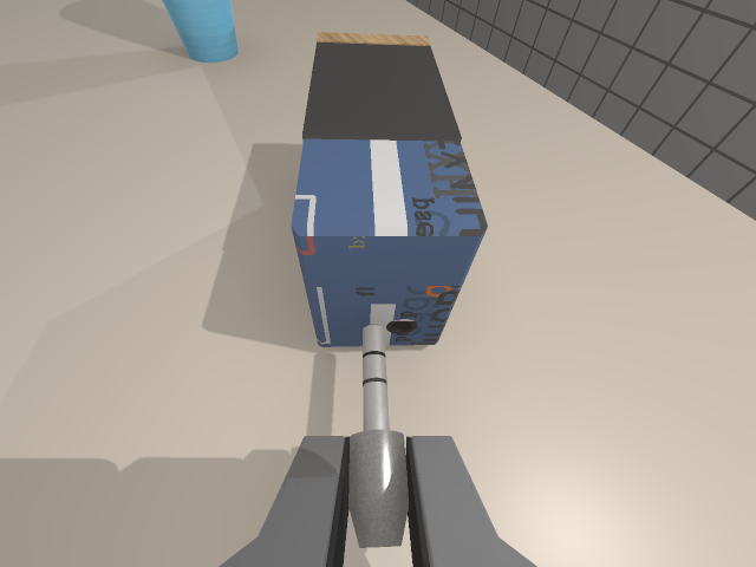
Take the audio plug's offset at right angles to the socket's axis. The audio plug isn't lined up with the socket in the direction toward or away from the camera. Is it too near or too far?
Too near

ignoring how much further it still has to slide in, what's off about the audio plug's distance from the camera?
it's too close

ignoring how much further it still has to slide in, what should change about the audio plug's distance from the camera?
make it farther

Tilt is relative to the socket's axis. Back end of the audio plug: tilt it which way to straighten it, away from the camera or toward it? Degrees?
Away from the camera, 2°

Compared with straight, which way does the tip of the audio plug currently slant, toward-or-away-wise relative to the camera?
Away from the camera

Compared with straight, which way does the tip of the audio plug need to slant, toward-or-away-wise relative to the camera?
Toward the camera

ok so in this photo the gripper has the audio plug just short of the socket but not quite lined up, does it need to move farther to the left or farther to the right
farther to the right

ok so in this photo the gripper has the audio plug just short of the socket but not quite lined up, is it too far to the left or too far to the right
too far to the left

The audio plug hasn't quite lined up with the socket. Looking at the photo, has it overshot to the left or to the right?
It has overshot to the left.
